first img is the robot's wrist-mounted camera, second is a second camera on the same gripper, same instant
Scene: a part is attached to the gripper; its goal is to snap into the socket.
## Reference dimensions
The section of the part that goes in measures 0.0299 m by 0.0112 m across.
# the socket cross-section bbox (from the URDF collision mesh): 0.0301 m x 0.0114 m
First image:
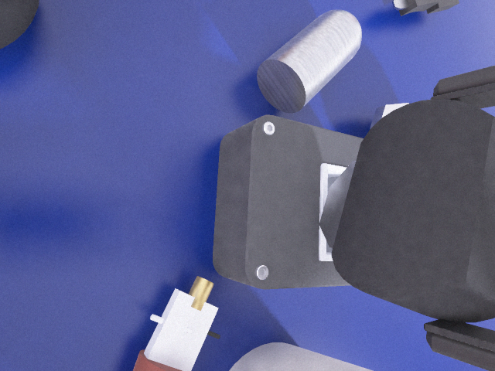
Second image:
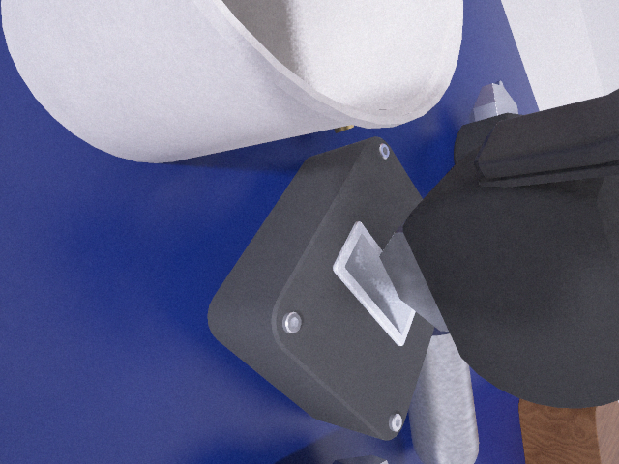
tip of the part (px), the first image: (329, 208)
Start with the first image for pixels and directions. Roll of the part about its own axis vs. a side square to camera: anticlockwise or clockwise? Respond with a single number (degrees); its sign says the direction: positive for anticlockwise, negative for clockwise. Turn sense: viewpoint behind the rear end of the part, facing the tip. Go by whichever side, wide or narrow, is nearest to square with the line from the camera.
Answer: -20
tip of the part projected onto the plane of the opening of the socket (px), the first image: (327, 208)
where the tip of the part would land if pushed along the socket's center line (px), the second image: (391, 272)
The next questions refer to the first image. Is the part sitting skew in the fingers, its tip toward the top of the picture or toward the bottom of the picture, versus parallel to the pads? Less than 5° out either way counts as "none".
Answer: none
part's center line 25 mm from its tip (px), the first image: (391, 209)
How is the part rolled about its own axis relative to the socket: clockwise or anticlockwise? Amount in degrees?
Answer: 16° clockwise
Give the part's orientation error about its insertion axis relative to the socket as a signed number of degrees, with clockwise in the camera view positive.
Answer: 16°
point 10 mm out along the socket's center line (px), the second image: (415, 285)
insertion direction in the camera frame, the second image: [-0.71, 0.09, 0.70]
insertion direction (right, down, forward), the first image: [-0.50, 0.09, 0.86]
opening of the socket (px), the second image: (382, 286)
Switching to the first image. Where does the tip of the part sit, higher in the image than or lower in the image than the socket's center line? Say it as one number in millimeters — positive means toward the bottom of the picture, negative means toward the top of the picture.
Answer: -1.7
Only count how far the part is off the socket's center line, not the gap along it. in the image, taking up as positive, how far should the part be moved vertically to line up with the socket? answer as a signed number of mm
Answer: -1.7 mm
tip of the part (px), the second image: (394, 272)
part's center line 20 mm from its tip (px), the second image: (462, 269)
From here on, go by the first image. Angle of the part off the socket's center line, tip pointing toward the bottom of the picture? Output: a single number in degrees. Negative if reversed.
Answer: -3
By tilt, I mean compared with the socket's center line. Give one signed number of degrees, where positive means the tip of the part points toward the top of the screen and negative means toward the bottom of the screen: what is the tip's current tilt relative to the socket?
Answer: 3
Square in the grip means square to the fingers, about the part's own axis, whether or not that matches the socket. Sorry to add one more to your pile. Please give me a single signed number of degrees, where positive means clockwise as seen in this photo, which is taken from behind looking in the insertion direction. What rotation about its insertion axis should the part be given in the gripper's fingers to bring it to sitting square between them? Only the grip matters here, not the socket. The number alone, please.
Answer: -16
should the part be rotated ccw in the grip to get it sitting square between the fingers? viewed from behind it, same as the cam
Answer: yes
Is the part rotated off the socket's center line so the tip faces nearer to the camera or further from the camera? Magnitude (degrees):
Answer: 1° nearer
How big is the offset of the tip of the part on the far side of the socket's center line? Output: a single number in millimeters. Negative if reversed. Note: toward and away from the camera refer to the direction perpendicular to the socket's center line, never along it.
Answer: -5.3
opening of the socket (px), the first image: (338, 212)
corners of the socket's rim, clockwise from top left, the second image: (361, 232), (414, 301), (402, 335), (344, 267)
